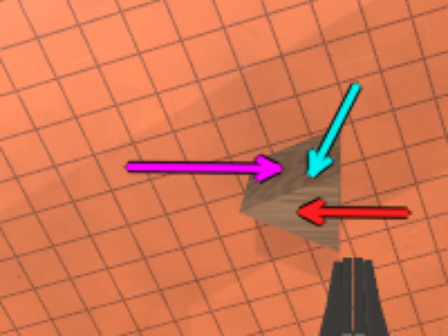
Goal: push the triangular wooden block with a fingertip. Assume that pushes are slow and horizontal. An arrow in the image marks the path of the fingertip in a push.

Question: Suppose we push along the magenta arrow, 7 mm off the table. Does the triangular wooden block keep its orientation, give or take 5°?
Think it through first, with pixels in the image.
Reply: The push goes from (129, 166) to (277, 168).
In the image, it goes mostly right.
The center of mass is at (309, 185). Projected to the push's height, it's at (310, 169).
The push's line passes through the center of mass.
Pushing right, through the center of mass, slides it with almost no turn.
Answer: Yes.
